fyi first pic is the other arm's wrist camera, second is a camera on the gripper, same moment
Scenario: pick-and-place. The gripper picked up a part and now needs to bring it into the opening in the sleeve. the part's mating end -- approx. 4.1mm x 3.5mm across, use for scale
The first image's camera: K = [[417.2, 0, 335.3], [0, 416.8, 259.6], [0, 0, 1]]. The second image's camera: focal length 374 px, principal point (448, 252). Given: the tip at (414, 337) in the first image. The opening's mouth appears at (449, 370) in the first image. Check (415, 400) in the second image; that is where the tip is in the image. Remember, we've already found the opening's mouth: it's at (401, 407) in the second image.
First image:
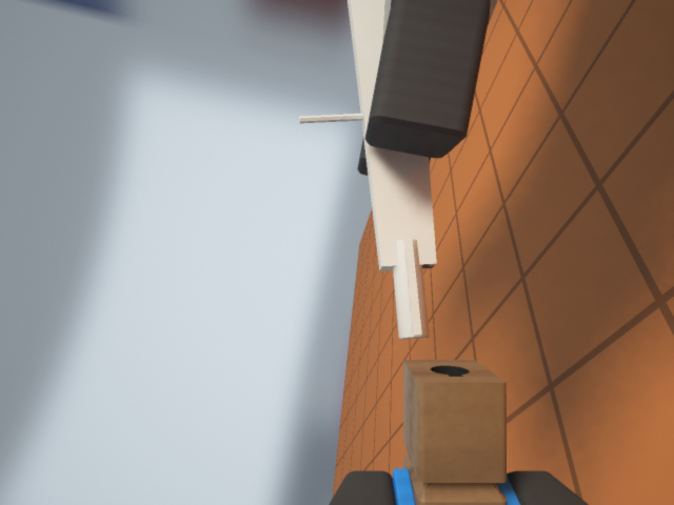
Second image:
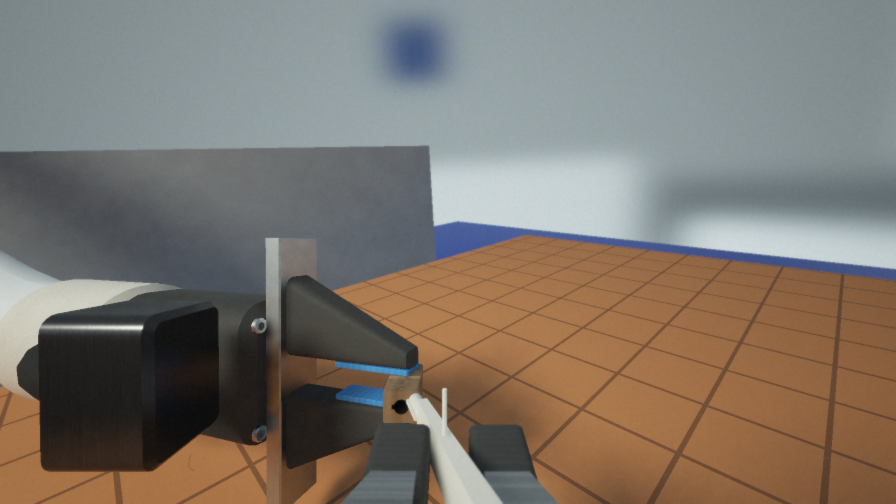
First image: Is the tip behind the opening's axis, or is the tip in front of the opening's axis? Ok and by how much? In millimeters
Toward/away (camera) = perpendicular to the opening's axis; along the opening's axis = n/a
Behind, 3.1 mm
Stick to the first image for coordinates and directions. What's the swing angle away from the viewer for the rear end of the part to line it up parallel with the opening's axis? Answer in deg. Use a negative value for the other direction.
-13
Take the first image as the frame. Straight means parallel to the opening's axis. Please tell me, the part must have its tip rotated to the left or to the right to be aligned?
To the left.
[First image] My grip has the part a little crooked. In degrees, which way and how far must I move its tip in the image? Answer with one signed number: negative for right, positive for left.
6°
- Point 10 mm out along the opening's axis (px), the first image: (449, 275)
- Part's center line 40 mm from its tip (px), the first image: (386, 47)
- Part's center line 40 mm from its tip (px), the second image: (462, 492)
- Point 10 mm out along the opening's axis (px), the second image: (397, 425)
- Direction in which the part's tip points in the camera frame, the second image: [-0.27, 0.02, 0.96]
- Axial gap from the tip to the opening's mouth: 2.7 mm
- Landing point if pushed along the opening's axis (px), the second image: (416, 395)
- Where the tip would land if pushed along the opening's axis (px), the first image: (414, 361)
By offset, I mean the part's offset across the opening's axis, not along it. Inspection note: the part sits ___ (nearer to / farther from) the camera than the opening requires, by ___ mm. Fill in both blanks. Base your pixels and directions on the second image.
Nearer to, 3.7 mm
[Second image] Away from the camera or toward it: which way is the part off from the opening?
toward
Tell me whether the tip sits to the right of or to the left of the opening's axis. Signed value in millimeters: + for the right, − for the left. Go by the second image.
+3.3
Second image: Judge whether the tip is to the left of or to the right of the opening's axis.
Right
